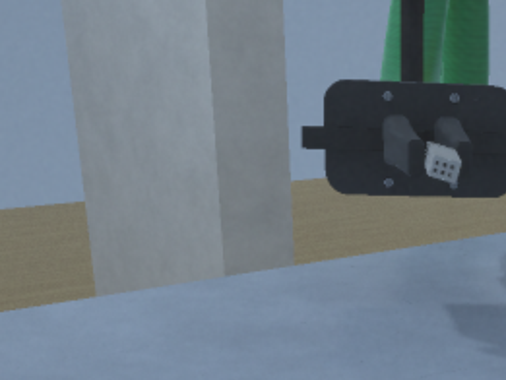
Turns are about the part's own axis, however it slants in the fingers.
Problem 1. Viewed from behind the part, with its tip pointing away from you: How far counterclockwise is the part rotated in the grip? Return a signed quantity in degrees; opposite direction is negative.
14.8
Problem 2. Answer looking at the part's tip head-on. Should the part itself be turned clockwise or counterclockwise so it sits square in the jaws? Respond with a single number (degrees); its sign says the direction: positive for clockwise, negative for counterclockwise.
-14.8
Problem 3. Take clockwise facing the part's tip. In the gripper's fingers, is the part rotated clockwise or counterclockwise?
clockwise
